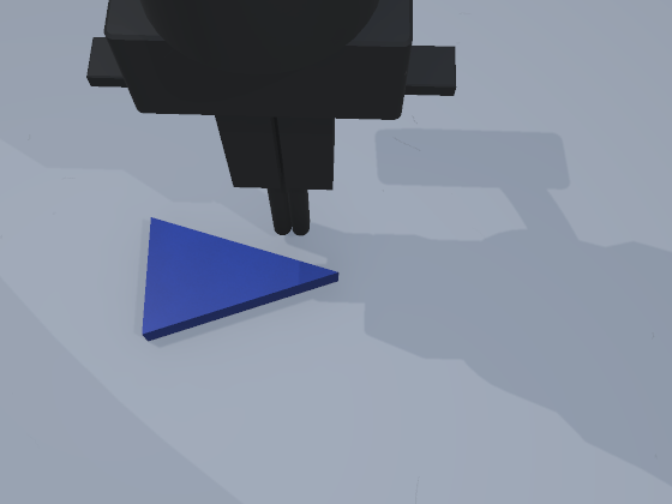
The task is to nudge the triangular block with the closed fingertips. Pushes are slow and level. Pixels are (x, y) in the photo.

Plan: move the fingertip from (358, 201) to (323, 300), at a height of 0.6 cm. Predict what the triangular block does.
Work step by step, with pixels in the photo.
In the photo, it goes mostly down.
The center of mass is at (212, 278).
The push's line passes right of the center of mass.
Pushing down, right of the center of mass, turns it clockwise.
Answer: It slides, and turns clockwise by about 20° (seen from above).
